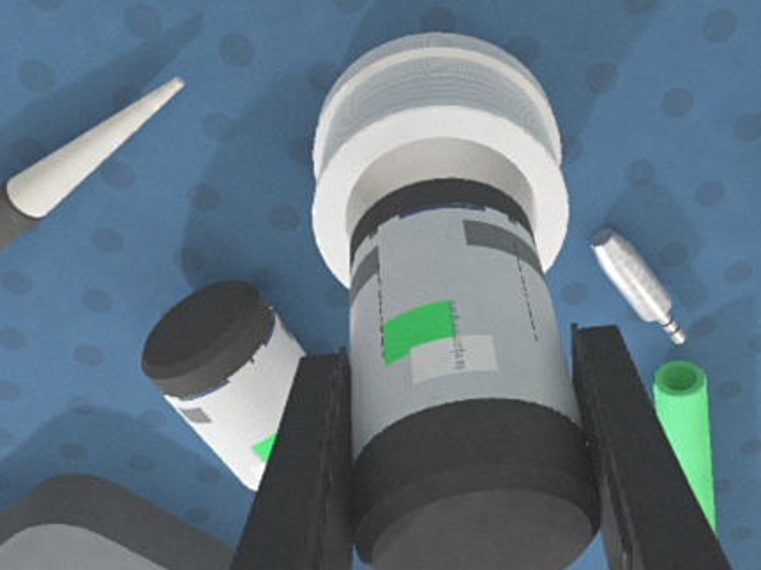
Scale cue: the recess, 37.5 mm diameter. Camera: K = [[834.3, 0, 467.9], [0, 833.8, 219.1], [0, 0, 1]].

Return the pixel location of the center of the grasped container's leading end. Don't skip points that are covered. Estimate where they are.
(441, 241)

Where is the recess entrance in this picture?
(441, 222)

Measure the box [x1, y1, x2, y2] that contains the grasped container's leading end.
[361, 179, 518, 295]

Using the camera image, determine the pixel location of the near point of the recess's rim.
(436, 137)

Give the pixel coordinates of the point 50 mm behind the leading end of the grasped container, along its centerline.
(478, 514)

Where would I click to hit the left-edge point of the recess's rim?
(345, 228)

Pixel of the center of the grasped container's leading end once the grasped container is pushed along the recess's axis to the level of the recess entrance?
(437, 183)

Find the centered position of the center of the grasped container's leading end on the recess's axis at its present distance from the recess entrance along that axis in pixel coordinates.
(445, 282)

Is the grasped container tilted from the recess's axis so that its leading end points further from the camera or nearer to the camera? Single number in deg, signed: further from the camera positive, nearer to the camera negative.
-9

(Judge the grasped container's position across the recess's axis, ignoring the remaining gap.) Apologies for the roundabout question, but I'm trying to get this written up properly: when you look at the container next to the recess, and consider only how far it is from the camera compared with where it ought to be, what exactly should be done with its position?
Move it farther from the camera

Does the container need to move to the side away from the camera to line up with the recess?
Yes

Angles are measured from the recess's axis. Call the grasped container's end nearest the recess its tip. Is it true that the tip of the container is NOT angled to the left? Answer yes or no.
no

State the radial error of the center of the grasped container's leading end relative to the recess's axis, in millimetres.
9.0 mm
